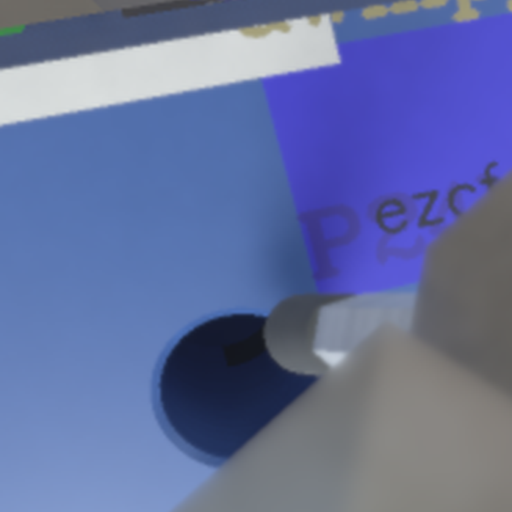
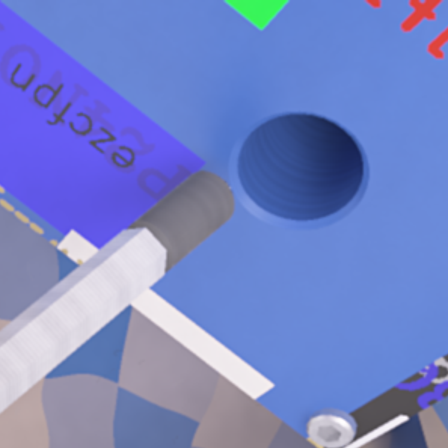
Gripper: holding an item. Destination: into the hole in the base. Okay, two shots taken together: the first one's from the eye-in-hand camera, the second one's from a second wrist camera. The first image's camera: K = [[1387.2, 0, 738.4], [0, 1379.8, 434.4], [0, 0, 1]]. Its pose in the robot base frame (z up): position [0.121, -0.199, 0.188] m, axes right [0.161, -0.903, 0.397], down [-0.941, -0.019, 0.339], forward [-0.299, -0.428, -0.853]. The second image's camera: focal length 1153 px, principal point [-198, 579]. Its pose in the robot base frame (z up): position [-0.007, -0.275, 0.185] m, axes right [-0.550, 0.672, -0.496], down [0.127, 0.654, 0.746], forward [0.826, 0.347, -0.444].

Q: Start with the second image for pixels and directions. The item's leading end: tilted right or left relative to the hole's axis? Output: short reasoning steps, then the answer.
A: Leading end at [214, 193]
30 mm back along its center line: [61, 321]
If it were straight, that would be at [130, 342]
The difference has a component of 73.3 px left
At about 8.18 px/mm, that's 73.3 / 8.18 = 9.0 mm
Its tail end leans asin(9.0 / 30) = 17° that way, so its leading end points right
Final answer: right

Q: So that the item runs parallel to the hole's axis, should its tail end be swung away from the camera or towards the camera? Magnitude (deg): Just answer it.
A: towards, 7 deg

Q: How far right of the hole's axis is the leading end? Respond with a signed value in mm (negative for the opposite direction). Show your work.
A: Leading end at [214, 193], hole at [296, 173]
Gap along the axis ≈ 5.0 mm
Pushed straight in, it lands at [227, 171]
Its miss has a component of 62.3 px left
Scale that way ≈ 7.72 px/mm
Offset = 62.3 / 7.72 = 8.1 mm
Final answer: -8.1

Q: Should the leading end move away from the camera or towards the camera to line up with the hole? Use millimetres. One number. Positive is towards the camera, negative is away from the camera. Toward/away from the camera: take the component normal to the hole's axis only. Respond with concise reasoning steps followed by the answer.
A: The second image: leading end at [214, 193], hole at [296, 173]
The first image: leading end at [301, 333], hole at [244, 390]
Let g be the gap along the axis, d the offset away from the second image's camera, and s the offset to the right in the second image
s ≈ -8.1 mm
In the second image it looks 5.8 mm out along the axis: 0.59 g + 0.8 d + 0.03 s = 5.8
In the first image it looks -4.1 mm out along the axis: 0.32 g - 0.91 d + 0.27 s = -4.1
Solving: g = 5.0 mm, d = 3.9 mm
Final answer: +3.9
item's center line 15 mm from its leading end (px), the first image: [356, 336]
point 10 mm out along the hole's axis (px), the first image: [253, 423]
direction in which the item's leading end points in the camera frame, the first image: [-0.58, -0.08, 0.81]
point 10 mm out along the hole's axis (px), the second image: [272, 219]
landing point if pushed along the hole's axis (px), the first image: [295, 319]
